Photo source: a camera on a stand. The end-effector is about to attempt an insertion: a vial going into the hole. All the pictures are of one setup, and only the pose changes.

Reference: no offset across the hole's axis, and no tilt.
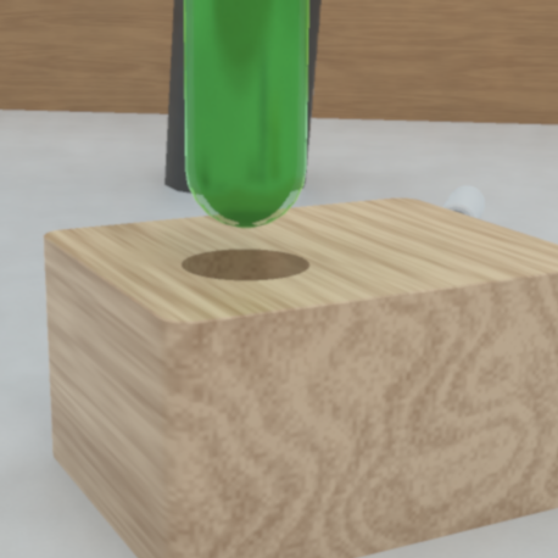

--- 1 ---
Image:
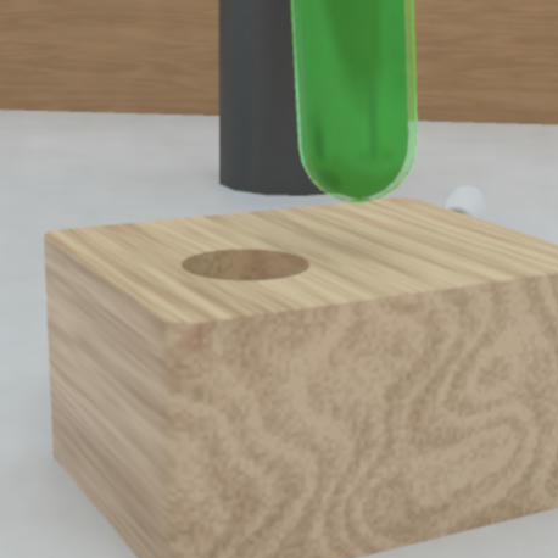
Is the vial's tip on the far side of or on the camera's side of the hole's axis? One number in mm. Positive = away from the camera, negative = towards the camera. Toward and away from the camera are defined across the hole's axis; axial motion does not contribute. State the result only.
+4.8
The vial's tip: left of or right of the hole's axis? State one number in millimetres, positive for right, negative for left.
+21.6
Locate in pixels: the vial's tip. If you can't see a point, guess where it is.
(360, 200)
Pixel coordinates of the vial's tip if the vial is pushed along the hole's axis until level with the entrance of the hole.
(358, 259)

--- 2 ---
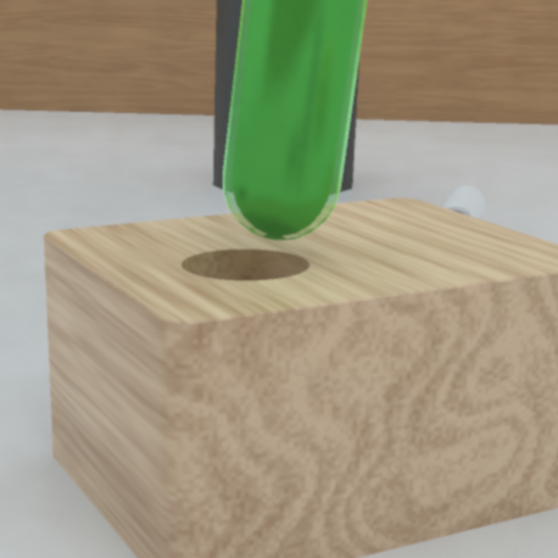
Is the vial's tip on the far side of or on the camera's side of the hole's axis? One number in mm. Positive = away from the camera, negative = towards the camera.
+3.3
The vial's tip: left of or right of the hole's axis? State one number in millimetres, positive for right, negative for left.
+5.4
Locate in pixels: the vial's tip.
(274, 237)
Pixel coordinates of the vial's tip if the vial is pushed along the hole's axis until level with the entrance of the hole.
(274, 259)

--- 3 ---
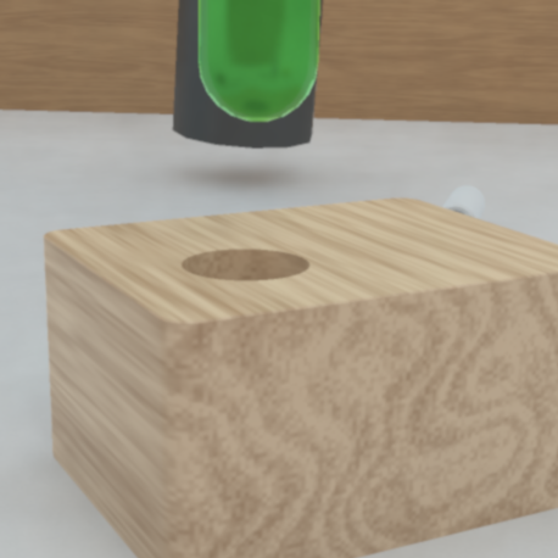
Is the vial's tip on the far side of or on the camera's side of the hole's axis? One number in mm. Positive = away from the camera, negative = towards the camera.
+6.2
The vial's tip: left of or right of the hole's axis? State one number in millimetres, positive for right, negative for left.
+2.1
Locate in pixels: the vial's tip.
(257, 120)
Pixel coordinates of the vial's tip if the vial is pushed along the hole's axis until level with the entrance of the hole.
(256, 256)

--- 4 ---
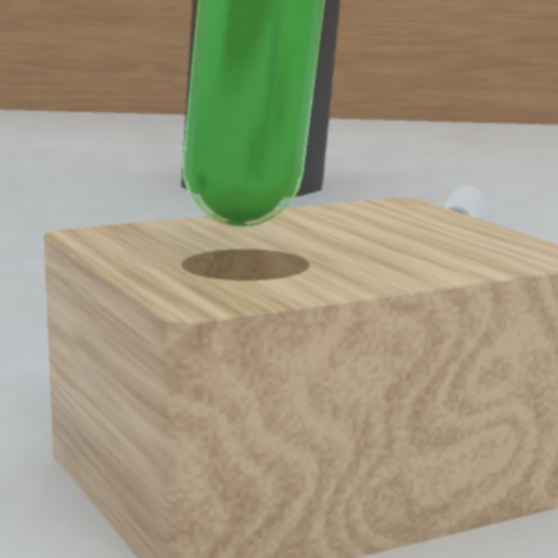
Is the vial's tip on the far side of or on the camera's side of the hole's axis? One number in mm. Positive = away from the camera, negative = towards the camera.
+0.6
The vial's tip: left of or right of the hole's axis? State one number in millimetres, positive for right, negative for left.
-1.8
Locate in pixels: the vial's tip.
(236, 223)
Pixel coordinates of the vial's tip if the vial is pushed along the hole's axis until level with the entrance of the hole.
(236, 263)
